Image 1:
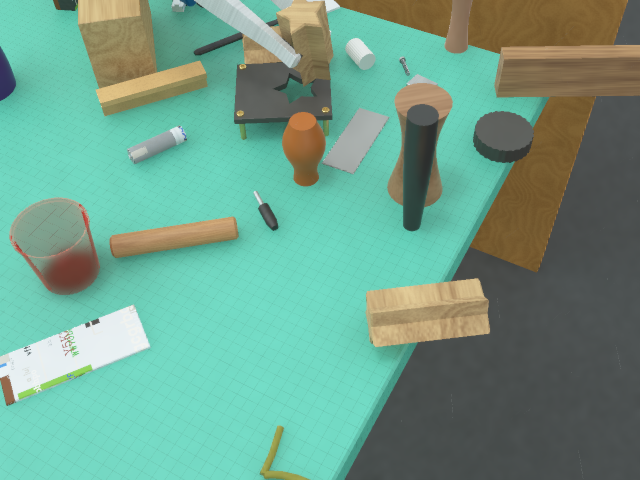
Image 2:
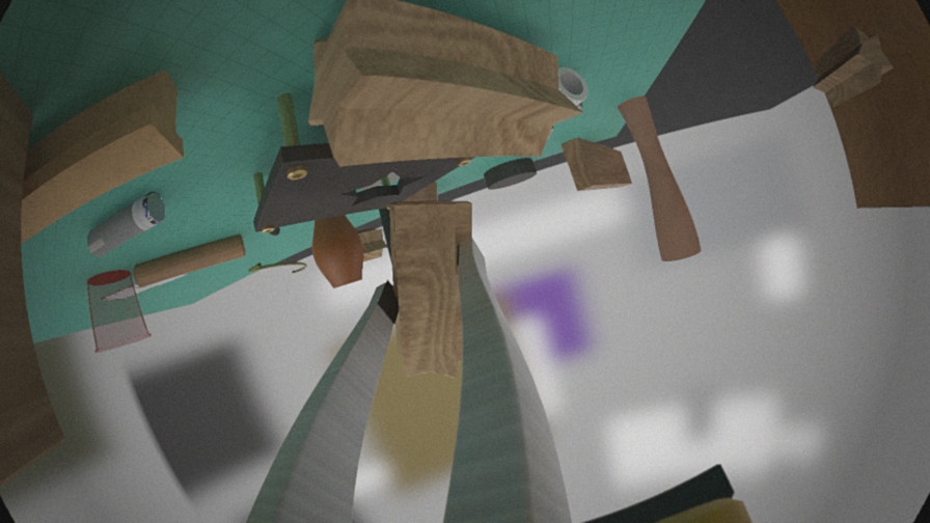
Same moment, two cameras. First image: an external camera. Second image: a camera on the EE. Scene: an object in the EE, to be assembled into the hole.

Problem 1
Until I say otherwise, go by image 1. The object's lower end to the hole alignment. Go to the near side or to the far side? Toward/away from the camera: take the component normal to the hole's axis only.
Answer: near side

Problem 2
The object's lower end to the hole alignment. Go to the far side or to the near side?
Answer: near side
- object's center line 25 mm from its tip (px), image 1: (310, 52)

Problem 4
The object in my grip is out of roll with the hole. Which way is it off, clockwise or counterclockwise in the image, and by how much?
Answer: Clockwise, by 9°.

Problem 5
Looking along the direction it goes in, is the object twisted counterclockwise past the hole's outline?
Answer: No.
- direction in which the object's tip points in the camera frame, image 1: [0.10, 0.33, 0.94]
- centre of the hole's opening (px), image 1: (297, 87)
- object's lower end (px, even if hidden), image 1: (313, 68)
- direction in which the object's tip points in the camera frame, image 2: [0.00, -0.98, -0.19]
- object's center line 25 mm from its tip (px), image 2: (429, 255)
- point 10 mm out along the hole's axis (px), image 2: (388, 209)

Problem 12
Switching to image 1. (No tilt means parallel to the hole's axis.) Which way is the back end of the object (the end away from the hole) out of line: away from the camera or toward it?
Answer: Toward it

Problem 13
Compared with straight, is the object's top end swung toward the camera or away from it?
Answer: The top end is swung toward the camera.
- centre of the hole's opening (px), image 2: (382, 189)
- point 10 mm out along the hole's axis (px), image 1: (296, 78)

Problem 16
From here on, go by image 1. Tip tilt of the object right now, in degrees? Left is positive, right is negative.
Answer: -5°
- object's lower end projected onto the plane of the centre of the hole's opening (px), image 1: (313, 78)

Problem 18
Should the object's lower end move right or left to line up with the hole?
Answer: left
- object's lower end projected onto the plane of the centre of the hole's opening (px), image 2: (421, 177)
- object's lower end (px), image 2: (429, 201)
